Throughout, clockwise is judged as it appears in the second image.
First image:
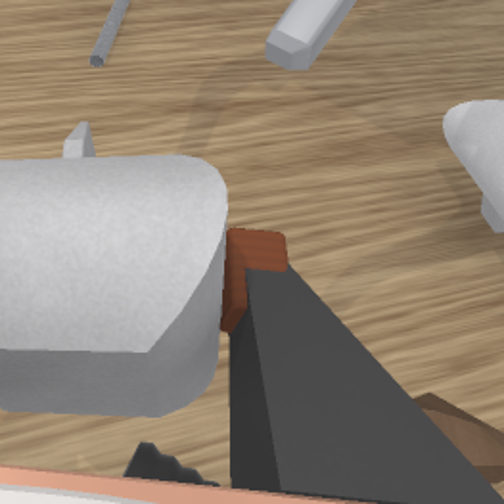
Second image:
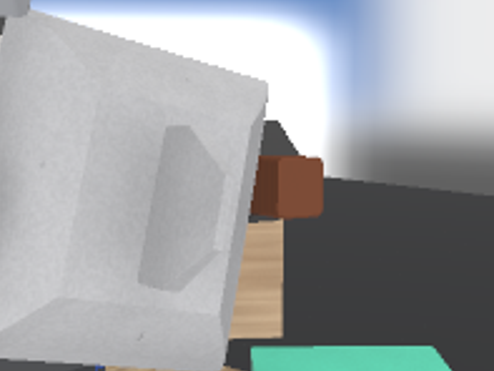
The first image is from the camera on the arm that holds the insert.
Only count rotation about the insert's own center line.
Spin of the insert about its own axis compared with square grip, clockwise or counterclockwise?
clockwise

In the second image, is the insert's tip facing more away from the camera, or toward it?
toward
